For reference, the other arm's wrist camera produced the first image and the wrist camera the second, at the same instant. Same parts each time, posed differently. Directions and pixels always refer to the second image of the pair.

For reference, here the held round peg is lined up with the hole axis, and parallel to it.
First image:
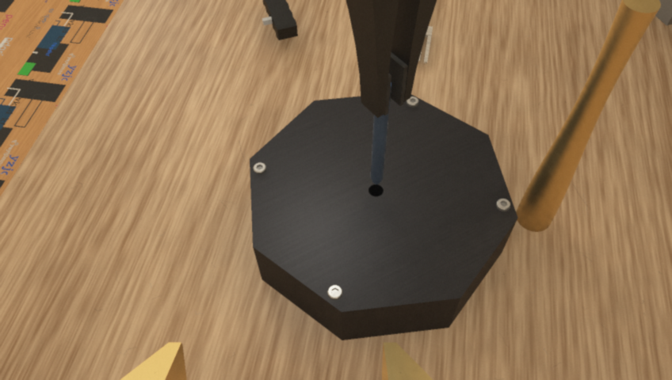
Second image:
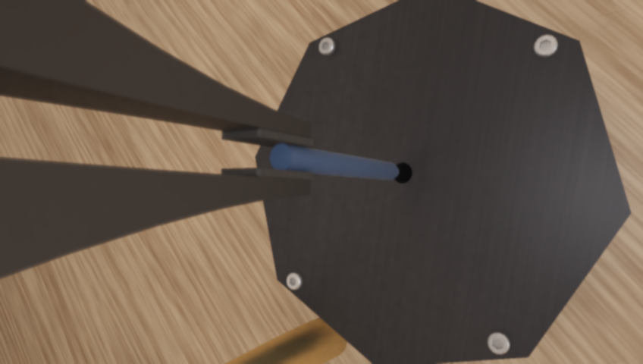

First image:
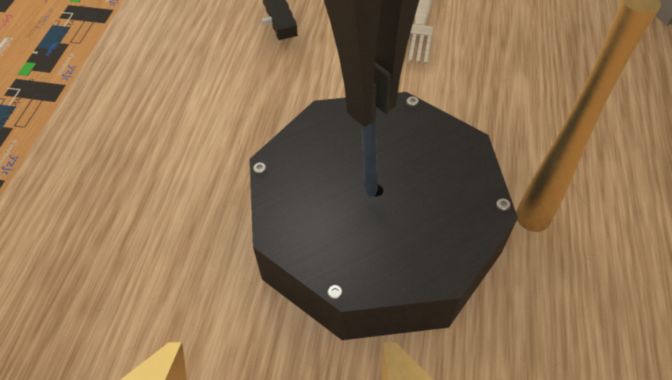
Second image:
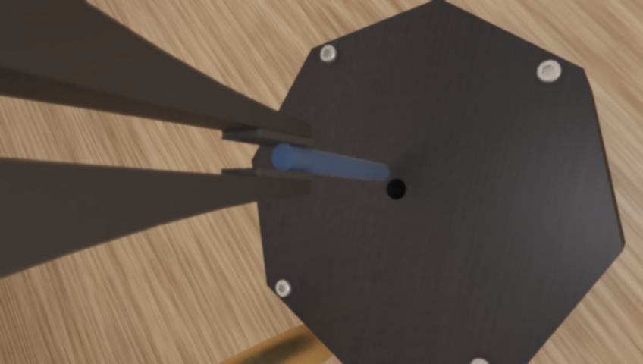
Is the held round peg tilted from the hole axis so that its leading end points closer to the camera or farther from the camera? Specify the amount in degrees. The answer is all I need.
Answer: 5 degrees farther

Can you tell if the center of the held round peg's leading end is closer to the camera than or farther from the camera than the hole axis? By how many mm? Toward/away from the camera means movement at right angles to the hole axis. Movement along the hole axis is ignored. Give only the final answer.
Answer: 3 mm farther
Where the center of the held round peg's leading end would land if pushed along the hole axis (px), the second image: (390, 173)

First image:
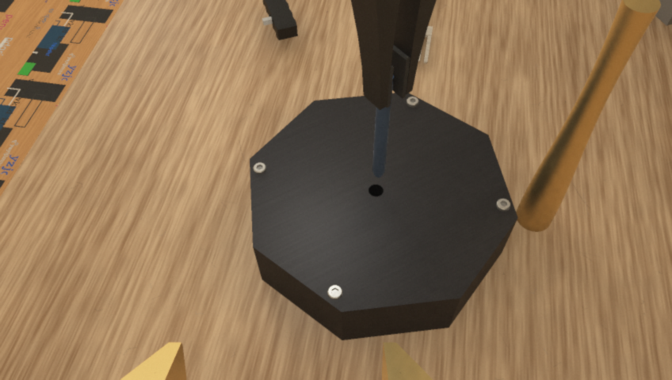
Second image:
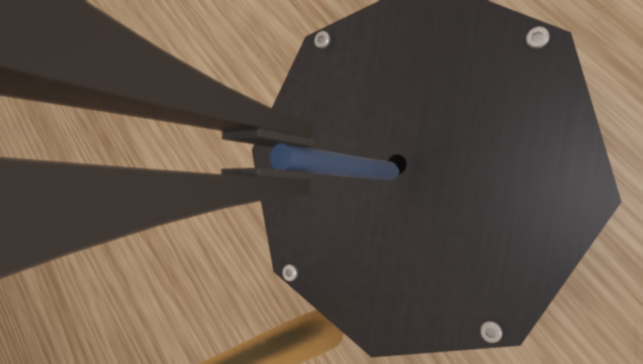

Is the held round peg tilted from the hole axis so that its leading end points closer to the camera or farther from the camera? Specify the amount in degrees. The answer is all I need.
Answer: 0 degrees

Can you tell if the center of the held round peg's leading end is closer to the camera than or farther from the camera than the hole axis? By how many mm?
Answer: 3 mm closer
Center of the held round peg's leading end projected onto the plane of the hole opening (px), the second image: (402, 173)

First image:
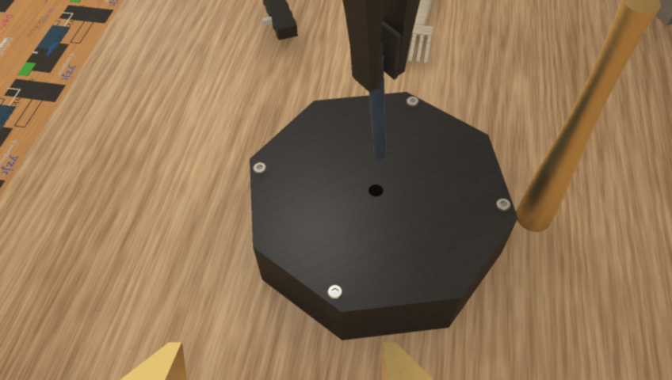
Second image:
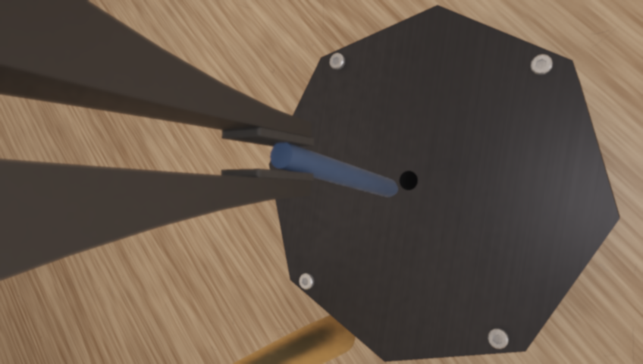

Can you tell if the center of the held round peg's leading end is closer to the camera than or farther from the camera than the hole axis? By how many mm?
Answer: 3 mm closer
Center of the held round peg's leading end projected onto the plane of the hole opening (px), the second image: (415, 190)

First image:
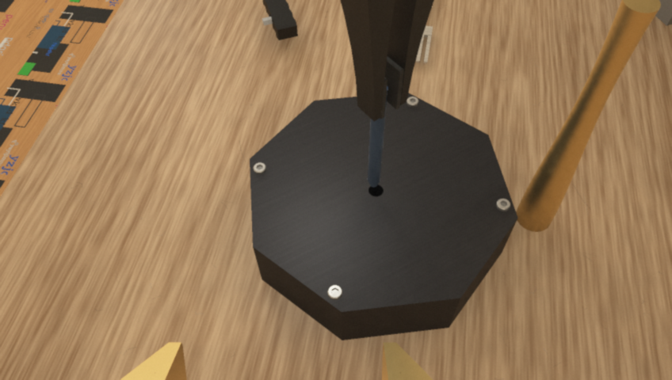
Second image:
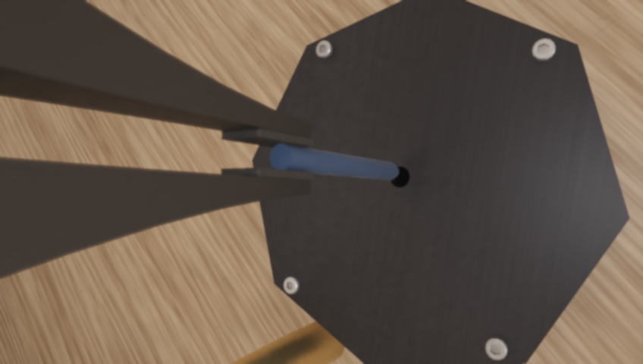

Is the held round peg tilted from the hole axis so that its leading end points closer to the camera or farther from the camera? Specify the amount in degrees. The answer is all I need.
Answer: 0 degrees

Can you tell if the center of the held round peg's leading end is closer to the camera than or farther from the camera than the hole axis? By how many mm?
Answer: 0 mm
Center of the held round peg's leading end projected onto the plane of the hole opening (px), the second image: (400, 172)

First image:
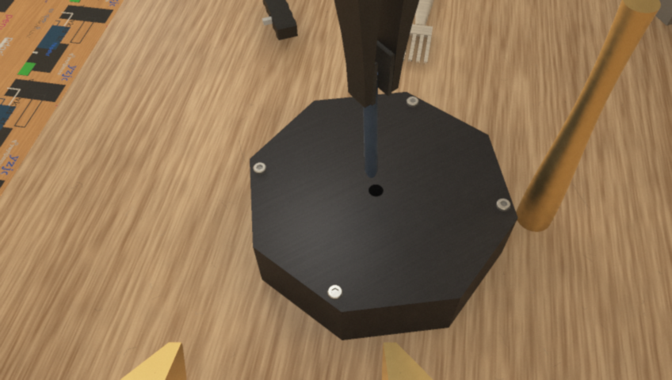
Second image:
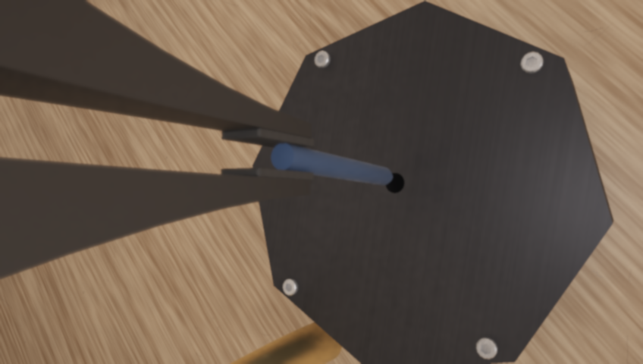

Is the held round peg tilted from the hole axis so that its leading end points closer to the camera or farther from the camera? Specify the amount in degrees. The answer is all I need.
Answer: 2 degrees farther

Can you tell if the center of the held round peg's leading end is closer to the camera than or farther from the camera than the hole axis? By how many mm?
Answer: 2 mm closer
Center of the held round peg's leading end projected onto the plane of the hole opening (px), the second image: (400, 178)
